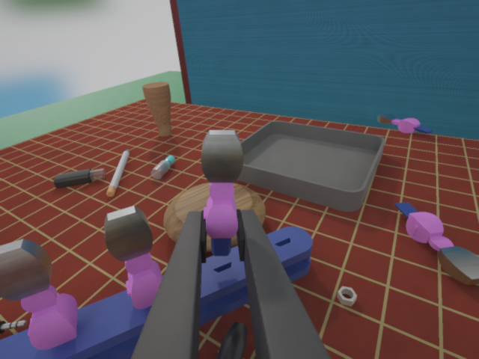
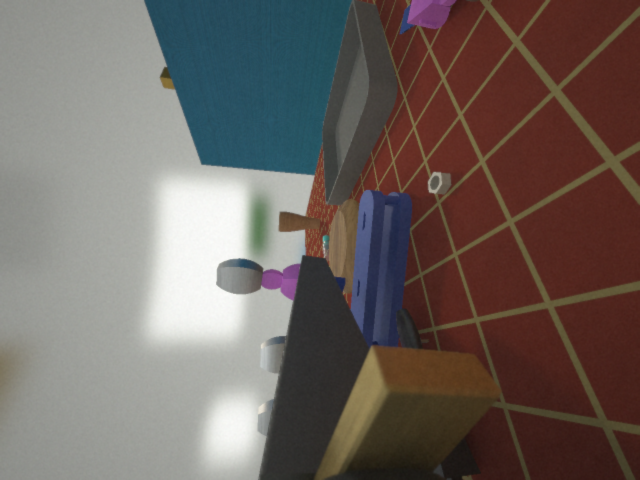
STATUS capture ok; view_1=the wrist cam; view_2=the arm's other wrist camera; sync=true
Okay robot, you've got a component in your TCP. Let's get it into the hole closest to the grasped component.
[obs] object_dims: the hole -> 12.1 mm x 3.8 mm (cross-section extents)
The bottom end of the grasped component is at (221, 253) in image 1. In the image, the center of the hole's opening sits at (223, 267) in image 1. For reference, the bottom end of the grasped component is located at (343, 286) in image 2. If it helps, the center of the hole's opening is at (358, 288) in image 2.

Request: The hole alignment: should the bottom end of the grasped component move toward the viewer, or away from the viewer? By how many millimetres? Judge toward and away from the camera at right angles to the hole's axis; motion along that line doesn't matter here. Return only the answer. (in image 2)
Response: toward, 2.1 mm
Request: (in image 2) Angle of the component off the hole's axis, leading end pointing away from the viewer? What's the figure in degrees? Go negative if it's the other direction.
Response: 3
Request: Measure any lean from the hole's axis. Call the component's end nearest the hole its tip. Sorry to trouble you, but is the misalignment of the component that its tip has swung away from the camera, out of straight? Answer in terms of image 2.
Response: Yes
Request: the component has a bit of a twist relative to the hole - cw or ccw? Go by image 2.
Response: cw
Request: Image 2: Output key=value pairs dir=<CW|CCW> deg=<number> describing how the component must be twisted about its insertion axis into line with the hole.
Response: dir=CCW deg=21
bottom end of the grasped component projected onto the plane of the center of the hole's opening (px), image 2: (357, 286)
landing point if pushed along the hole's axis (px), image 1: (222, 264)
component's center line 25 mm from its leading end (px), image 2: (306, 282)
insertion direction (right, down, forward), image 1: [0.07, 0.85, 0.51]
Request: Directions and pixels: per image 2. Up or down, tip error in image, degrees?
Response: Down 5°
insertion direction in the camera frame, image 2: [0.98, 0.05, 0.18]
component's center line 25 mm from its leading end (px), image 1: (221, 221)
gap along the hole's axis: 9.6 mm
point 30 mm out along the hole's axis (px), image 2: (313, 287)
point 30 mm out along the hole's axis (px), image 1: (218, 231)
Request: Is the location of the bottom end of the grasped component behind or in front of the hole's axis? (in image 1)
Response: behind
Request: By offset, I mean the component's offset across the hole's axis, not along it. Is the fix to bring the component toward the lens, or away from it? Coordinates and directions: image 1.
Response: Toward the lens, 2.3 mm.
